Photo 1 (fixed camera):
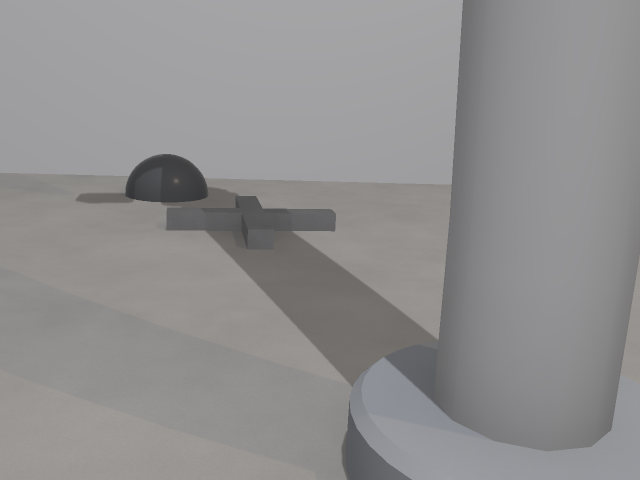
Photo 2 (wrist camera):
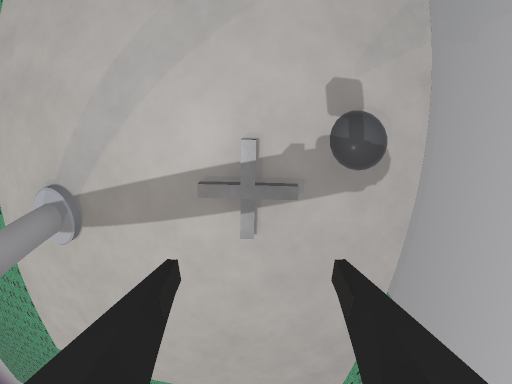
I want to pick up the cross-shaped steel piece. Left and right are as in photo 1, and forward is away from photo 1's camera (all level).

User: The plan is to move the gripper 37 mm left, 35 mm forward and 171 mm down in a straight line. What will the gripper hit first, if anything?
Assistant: Nothing
